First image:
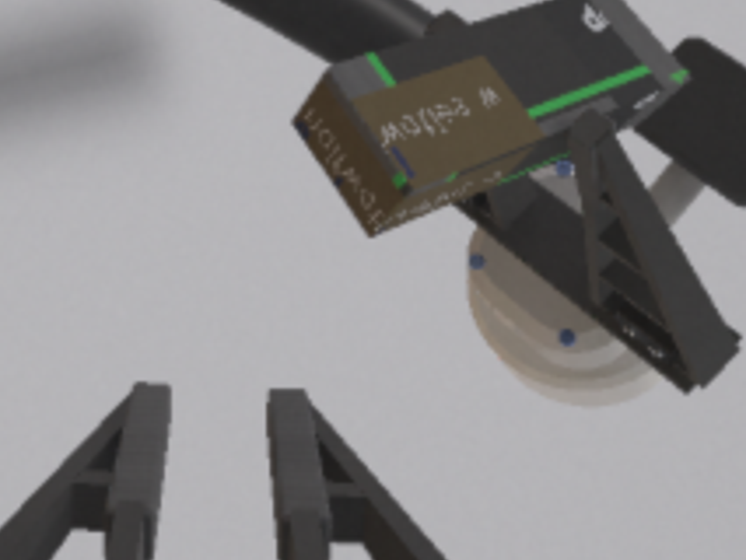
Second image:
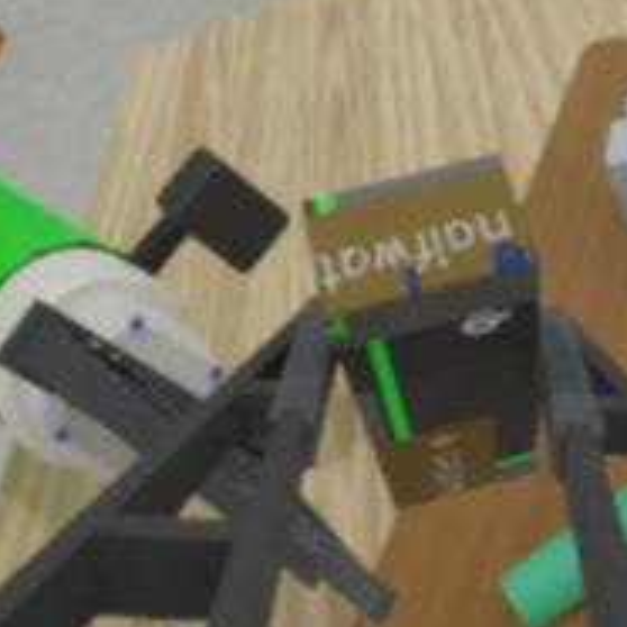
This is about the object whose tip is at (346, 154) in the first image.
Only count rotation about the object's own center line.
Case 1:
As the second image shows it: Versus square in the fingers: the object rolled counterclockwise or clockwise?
Counterclockwise

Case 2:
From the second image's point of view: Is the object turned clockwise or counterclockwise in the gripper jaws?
Counterclockwise

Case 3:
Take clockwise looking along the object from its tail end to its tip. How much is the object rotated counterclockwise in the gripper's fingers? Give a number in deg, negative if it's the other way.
16

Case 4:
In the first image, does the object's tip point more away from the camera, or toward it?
Toward
